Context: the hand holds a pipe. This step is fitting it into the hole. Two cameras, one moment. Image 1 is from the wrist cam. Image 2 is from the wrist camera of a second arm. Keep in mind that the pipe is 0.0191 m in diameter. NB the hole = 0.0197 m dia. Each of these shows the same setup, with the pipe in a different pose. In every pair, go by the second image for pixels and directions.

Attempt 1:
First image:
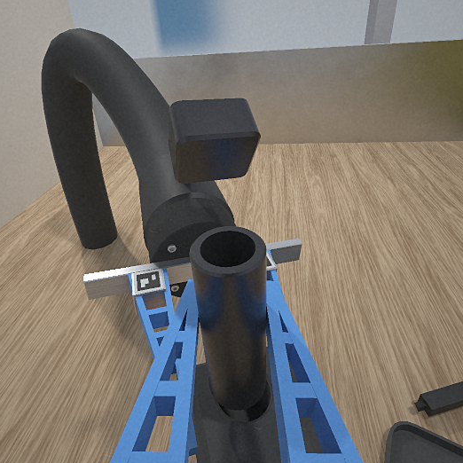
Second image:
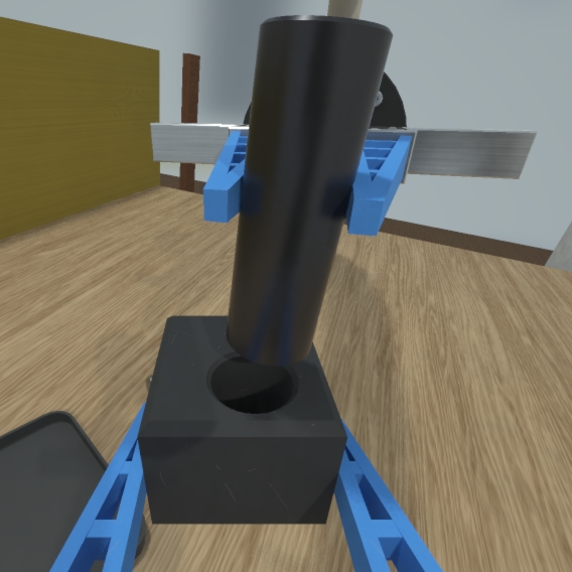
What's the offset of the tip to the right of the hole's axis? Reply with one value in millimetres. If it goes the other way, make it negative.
3.1
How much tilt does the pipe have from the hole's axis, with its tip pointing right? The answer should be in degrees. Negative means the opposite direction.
-5
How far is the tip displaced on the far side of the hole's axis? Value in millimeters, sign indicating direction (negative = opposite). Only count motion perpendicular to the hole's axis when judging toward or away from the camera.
2.0
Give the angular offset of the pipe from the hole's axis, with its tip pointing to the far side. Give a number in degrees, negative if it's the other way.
1

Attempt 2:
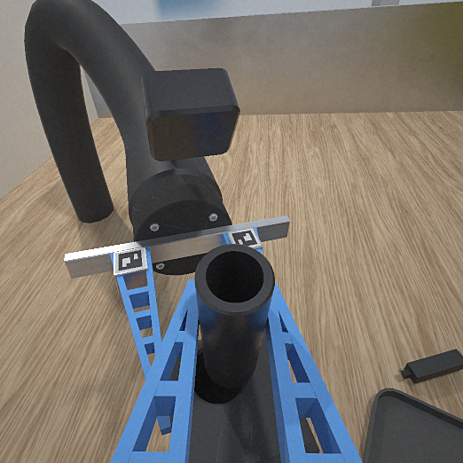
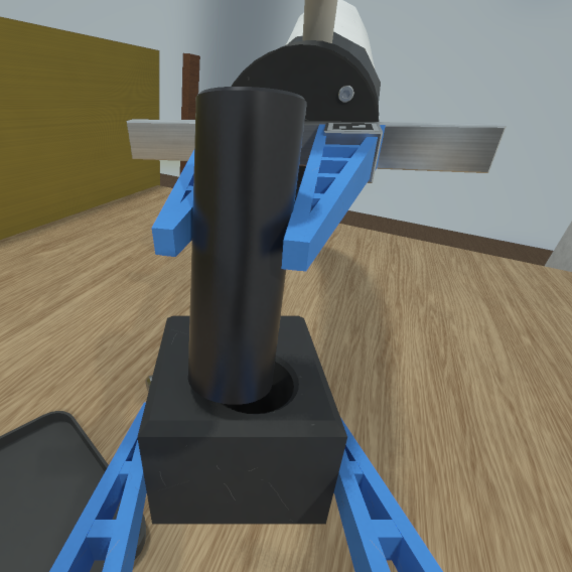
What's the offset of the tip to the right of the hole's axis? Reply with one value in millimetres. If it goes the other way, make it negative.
-5.1
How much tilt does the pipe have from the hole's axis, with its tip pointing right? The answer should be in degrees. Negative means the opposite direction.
-3
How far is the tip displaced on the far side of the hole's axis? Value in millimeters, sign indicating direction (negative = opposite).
-2.8
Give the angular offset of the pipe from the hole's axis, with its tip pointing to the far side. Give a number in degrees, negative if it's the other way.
-9
